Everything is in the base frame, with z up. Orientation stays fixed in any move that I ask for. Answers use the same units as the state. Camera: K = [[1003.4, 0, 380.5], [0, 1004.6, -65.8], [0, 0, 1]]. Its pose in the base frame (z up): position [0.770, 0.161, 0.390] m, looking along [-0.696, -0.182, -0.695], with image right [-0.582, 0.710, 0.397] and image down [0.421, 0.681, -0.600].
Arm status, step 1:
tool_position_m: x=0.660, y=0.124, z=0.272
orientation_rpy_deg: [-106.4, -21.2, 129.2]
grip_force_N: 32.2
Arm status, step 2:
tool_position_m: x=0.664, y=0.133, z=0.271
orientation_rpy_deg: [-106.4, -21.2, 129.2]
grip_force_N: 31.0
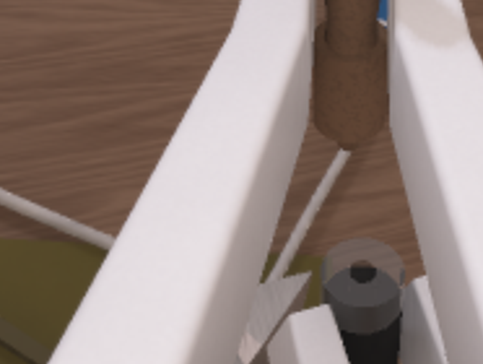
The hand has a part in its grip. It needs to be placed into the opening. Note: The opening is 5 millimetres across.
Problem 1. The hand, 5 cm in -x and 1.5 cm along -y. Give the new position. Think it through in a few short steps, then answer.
Now at x=0.664, y=0.133, z=0.271
Move by x=-0.050, y=-0.015, z=0.000
x: 0.664 - 0.050 = 0.614
y: 0.133 - 0.015 = 0.118
z: 0.271 + 0.000 = 0.271
Answer: x=0.614, y=0.118, z=0.271
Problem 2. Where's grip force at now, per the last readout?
31.0 N
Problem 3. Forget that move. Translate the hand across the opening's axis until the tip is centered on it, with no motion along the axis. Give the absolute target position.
x=0.666, y=0.138, z=0.273
